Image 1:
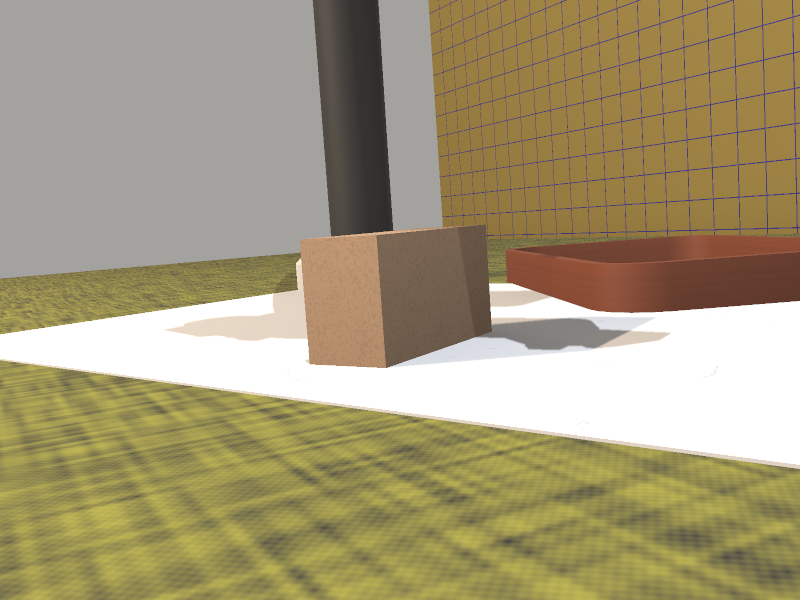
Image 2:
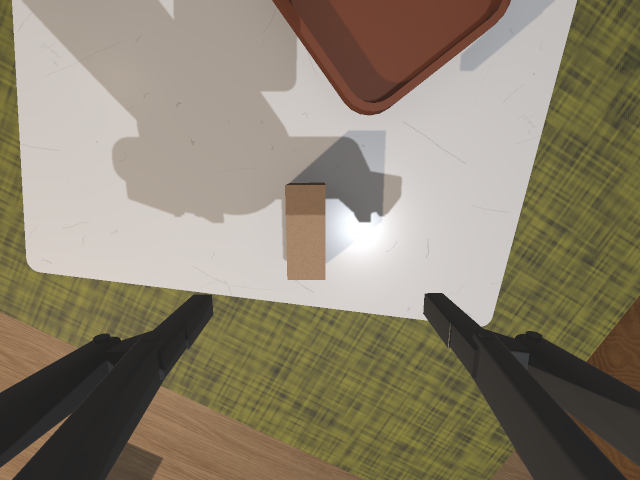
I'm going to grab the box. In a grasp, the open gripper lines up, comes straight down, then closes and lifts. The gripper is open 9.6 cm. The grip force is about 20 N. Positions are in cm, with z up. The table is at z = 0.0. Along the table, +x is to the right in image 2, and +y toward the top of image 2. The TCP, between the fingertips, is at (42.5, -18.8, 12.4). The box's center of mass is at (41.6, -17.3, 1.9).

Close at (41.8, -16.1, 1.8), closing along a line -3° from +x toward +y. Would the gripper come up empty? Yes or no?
No
